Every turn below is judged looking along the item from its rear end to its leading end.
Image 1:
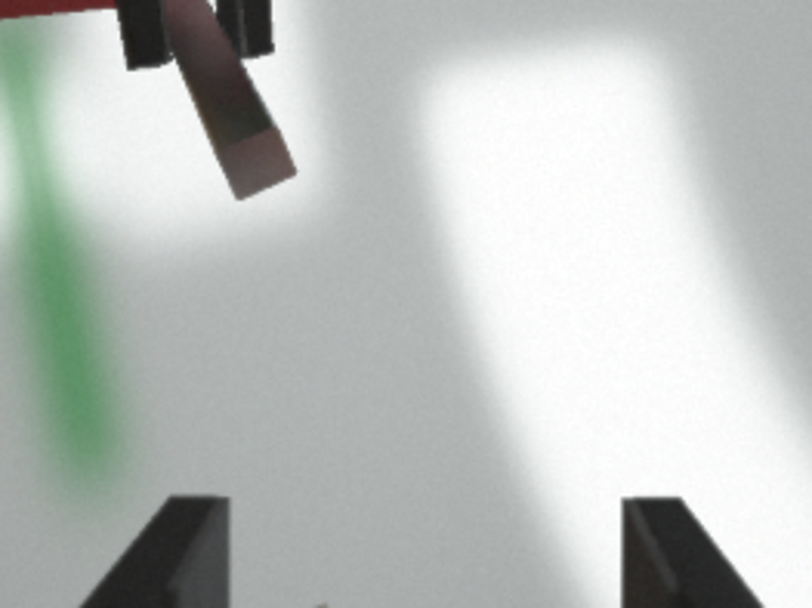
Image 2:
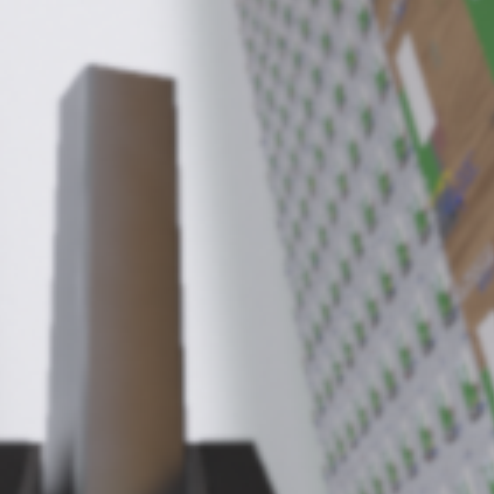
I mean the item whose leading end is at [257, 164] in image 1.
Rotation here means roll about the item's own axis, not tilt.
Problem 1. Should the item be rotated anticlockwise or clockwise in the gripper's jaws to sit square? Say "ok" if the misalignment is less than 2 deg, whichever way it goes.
anticlockwise
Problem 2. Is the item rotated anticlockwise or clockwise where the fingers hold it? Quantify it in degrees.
clockwise, 21 deg
